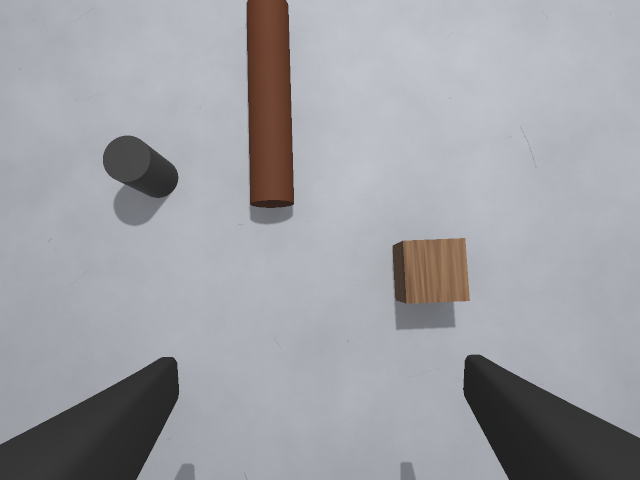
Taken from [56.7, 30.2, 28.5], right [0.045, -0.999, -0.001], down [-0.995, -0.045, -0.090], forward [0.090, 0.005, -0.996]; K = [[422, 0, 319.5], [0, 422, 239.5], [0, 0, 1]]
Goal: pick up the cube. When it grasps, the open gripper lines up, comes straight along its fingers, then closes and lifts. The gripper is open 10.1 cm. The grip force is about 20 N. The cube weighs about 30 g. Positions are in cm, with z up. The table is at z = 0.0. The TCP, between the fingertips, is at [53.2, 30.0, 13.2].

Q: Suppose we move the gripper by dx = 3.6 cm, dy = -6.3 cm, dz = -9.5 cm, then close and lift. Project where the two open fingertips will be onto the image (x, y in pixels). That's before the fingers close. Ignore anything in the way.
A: [345, 281] and [517, 280]

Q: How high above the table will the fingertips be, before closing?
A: 3.6 cm

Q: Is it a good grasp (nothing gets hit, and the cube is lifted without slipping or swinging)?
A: Yes
